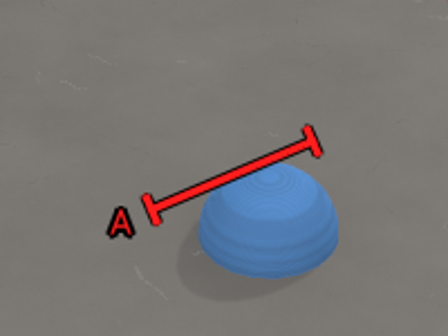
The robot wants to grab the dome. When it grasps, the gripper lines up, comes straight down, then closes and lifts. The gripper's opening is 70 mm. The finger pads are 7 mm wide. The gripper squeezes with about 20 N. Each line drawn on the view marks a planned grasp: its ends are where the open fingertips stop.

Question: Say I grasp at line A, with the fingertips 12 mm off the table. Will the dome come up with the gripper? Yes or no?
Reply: No
